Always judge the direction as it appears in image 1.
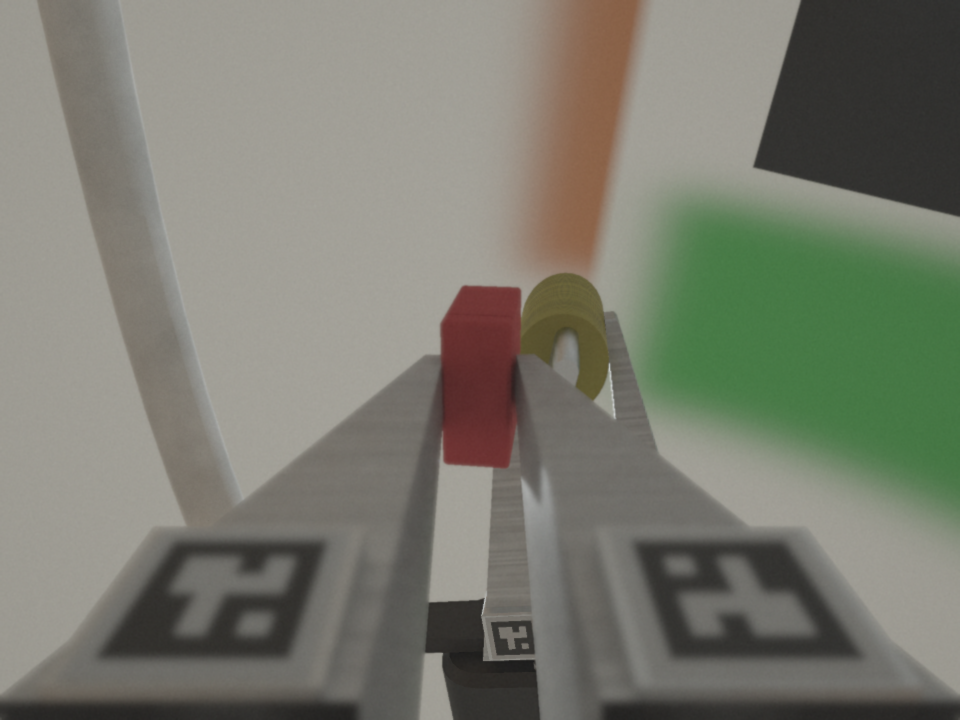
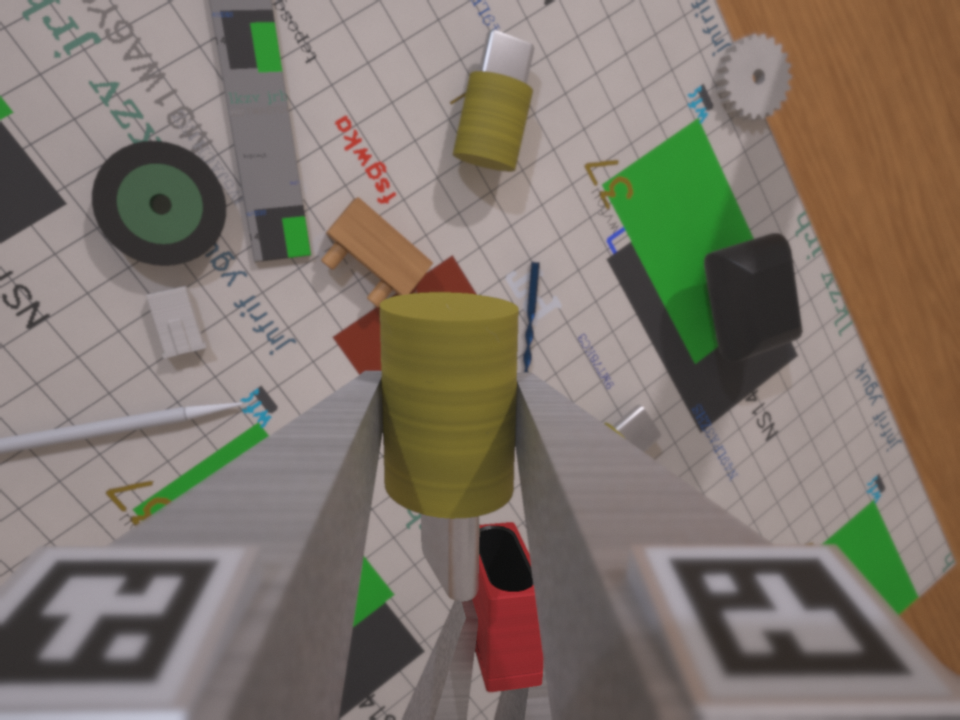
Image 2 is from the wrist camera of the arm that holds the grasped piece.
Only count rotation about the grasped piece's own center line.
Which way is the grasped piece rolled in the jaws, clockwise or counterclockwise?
Clockwise
